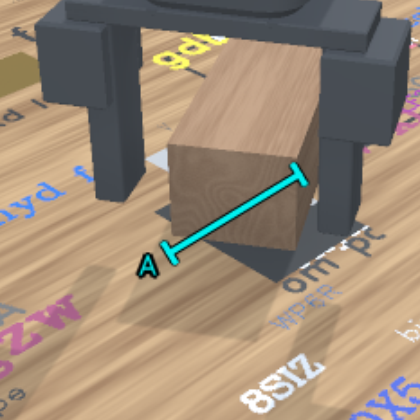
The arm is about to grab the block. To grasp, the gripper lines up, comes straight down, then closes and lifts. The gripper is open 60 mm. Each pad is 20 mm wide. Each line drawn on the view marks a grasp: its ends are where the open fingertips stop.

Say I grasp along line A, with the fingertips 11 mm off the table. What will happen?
A finger hits the block on the way in.
